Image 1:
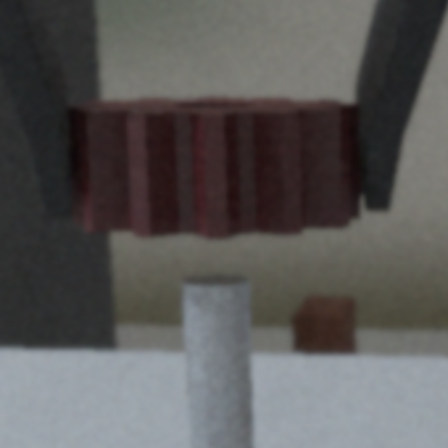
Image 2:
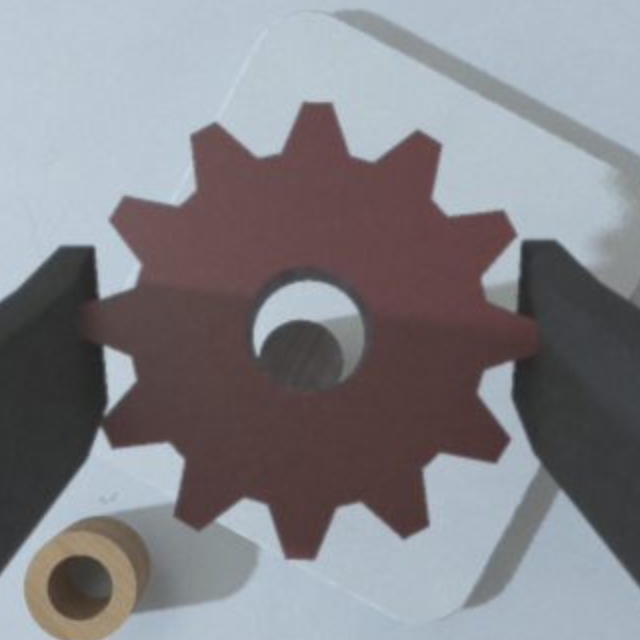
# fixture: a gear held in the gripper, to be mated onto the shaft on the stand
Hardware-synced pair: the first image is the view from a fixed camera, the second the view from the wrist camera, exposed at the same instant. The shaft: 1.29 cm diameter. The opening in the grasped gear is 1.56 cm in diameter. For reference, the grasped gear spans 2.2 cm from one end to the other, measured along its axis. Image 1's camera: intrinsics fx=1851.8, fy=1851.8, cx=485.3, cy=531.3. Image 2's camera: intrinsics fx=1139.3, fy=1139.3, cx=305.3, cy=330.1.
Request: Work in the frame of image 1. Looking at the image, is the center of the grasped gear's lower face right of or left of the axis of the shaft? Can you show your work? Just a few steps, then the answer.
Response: Leading end at (219, 220), shaft at (215, 280)
Gap along the axis ≈ 11.0 mm
Pushed straight on, it lands at (221, 276)
Its miss has a component of 6.2 px right
Scale that way ≈ 5.11 px/mm
Offset = 6.2 / 5.11 = 1.2 mm
So: Right
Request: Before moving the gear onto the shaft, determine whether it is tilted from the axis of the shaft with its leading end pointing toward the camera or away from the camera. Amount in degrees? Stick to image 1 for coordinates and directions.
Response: Toward, 2 deg
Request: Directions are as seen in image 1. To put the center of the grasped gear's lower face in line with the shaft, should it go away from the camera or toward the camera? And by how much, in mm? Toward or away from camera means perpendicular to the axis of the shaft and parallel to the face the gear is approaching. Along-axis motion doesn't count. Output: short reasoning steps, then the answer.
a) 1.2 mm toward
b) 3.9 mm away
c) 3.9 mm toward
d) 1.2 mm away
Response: Leading end at (219, 220), shaft at (215, 280)
Gap along the axis ≈ 11.0 mm
Pushed straight on, it lands at (221, 276)
Its miss has a component of 3.7 px away from the camera
Scale that way ≈ 0.95 px/mm
Offset = 3.7 / 0.95 = 3.9 mm
So: c
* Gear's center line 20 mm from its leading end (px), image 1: (215, 116)
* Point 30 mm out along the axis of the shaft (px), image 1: (208, 124)
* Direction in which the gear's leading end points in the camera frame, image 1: [0.00, 0.96, 0.28]
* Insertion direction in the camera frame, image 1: [0.00, 0.95, 0.32]
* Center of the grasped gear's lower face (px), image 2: (309, 336)
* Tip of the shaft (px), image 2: (300, 362)
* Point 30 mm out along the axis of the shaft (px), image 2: (297, 366)
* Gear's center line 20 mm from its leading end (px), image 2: (309, 329)
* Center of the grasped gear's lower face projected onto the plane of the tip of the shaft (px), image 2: (309, 336)
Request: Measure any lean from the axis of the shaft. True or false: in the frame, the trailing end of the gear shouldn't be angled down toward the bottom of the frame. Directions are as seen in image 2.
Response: False
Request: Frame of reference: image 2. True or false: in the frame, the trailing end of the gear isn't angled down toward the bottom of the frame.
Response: True
